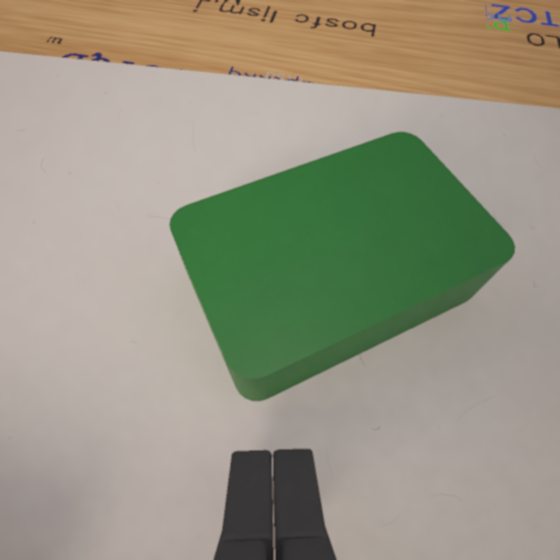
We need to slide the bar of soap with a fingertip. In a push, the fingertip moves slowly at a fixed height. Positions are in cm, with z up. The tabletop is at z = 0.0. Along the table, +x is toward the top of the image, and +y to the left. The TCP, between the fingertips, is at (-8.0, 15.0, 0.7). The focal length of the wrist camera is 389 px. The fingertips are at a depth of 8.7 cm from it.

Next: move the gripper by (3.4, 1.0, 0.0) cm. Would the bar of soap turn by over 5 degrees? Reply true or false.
true

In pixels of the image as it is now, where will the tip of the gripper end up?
(235, 337)

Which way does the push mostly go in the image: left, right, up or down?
up

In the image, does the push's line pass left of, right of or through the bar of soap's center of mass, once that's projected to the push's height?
Left of it
